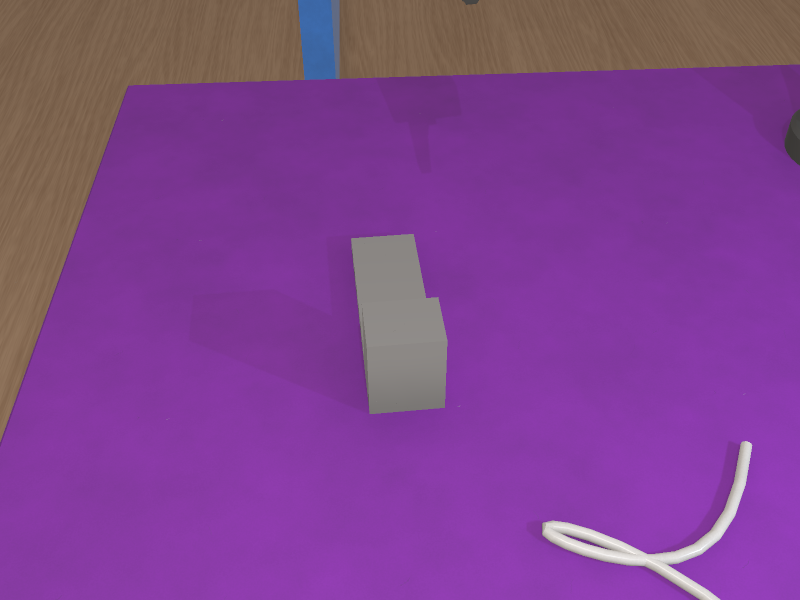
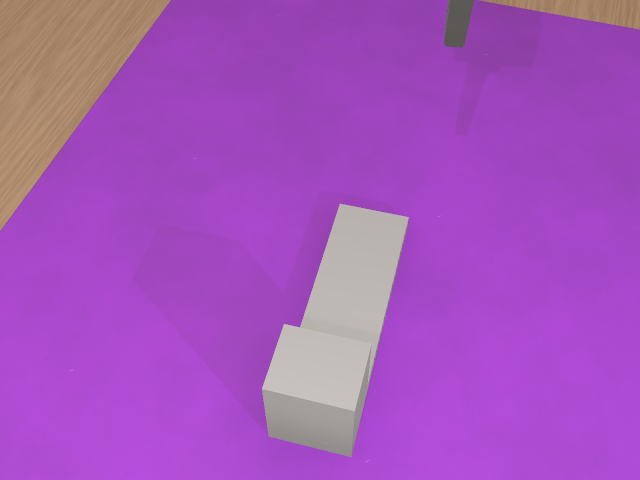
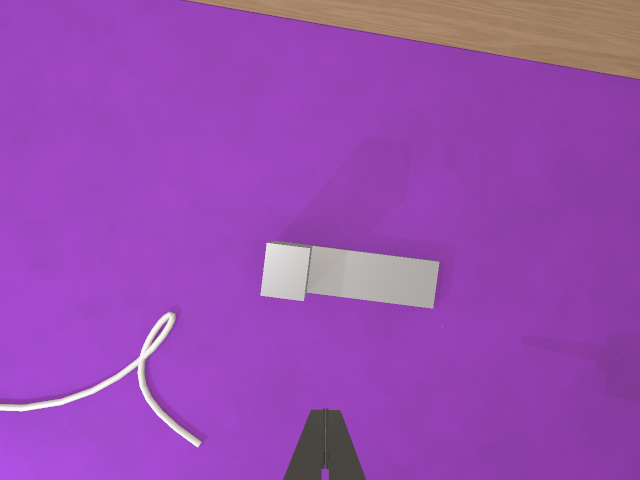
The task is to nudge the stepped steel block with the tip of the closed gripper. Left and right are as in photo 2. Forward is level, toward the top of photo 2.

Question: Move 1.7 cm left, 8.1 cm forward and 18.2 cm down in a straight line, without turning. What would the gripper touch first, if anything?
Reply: Nothing
